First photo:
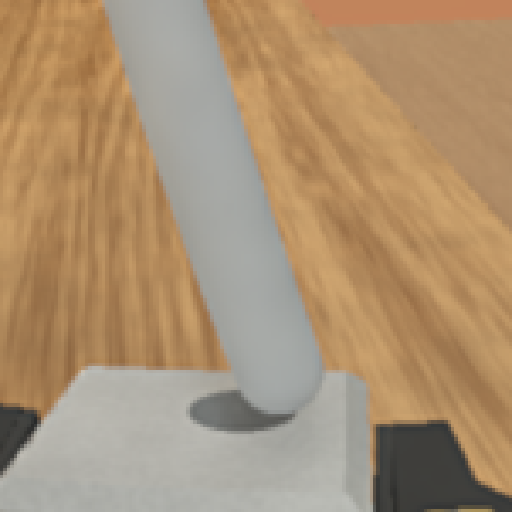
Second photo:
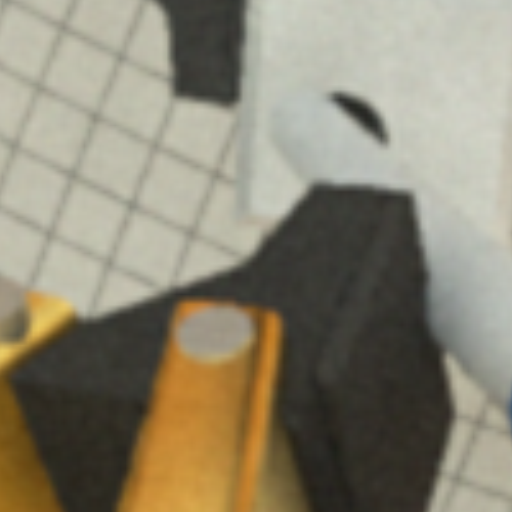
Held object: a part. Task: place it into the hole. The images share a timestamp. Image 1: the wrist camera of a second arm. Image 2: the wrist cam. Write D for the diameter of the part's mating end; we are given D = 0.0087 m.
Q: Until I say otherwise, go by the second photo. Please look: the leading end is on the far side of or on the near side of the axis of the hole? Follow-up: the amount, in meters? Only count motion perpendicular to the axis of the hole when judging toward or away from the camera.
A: near side, 0.0008 m
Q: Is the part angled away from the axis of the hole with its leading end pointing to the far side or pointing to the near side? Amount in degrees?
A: far side, 11°
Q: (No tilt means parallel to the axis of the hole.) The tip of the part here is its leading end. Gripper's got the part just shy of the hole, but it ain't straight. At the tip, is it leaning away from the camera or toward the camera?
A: Away
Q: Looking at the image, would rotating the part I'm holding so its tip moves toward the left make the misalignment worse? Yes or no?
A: Yes
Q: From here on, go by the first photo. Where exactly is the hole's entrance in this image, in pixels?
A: [243, 409]
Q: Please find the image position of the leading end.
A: [292, 406]
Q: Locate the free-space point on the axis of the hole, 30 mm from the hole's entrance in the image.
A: [232, 115]
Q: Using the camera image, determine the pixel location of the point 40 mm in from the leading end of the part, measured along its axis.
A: [158, 17]
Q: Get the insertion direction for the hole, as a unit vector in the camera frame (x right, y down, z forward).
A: [0.01, 1.00, 0.02]
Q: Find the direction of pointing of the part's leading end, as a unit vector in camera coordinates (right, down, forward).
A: [0.28, 0.95, 0.15]
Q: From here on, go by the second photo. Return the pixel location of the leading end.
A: [298, 120]
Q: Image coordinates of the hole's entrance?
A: [341, 138]
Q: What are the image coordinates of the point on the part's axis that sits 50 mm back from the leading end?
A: [403, 226]
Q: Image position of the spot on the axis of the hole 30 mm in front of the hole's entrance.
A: [319, 226]
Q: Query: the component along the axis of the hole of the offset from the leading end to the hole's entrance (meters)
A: 0.0013 m
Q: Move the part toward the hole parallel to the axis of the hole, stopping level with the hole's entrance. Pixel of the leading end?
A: [299, 117]
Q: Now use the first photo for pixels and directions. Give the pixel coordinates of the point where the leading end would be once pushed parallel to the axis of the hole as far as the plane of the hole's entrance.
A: [293, 417]
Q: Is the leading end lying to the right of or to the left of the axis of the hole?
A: right
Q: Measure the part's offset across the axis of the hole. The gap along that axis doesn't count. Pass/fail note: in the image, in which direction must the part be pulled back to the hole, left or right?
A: Left
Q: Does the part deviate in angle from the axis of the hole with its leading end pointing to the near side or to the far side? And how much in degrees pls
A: far side, 6°
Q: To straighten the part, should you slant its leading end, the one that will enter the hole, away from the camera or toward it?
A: toward
